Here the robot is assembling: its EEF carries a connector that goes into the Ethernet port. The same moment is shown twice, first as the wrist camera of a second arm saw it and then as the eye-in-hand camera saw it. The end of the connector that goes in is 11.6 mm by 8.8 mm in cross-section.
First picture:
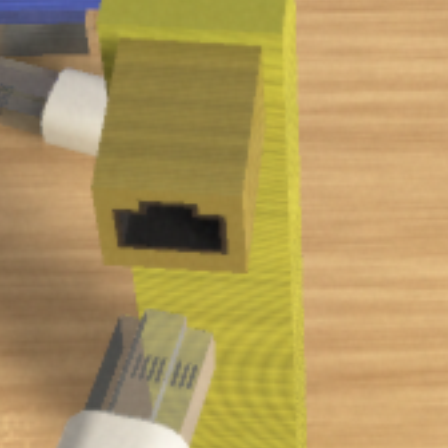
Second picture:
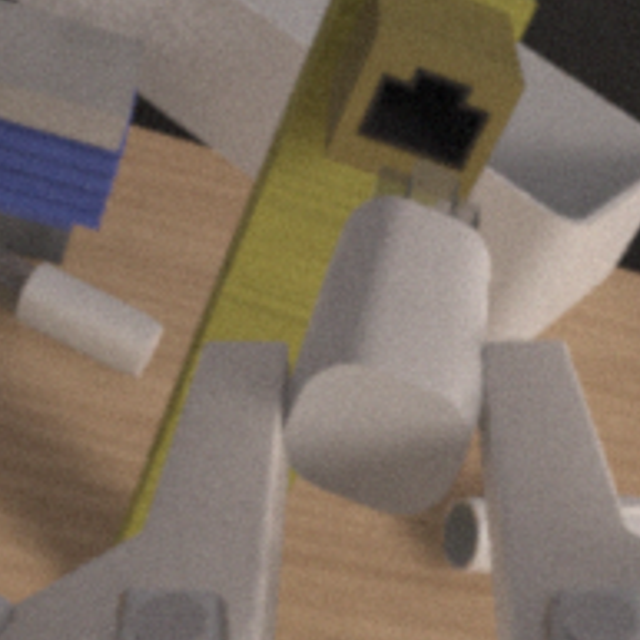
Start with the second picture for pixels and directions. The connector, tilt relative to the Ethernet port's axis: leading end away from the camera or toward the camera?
Away
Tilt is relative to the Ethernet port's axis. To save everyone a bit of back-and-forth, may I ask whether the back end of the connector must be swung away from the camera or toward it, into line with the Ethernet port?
Away
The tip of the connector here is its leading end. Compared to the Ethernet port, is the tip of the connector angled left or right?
Right.
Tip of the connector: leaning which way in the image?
Right
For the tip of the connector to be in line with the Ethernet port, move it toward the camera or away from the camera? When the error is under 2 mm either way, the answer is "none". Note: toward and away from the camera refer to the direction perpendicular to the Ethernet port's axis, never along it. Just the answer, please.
Toward
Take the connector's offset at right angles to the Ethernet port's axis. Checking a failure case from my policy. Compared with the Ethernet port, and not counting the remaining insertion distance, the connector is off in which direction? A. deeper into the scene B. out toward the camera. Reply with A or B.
A
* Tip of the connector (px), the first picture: (168, 339)
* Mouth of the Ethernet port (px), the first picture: (171, 231)
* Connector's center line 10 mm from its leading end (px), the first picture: (143, 409)
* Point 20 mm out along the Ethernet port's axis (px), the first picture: (147, 382)
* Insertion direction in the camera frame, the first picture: [0.06, -0.71, 0.70]
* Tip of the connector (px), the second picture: (419, 208)
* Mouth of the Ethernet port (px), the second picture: (423, 123)
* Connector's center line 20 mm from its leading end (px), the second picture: (405, 284)
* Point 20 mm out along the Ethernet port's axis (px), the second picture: (427, 213)
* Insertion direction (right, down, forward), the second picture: [0.01, -0.57, 0.82]
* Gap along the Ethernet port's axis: 12.1 mm
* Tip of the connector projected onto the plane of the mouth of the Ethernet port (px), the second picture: (417, 155)
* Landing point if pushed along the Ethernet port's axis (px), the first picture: (181, 250)
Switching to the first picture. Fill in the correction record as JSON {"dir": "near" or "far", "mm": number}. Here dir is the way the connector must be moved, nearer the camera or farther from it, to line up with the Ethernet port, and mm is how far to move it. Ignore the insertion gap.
{"dir": "near", "mm": 4.0}
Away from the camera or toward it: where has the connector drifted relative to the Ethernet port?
Away from it
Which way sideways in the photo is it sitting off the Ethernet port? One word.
right
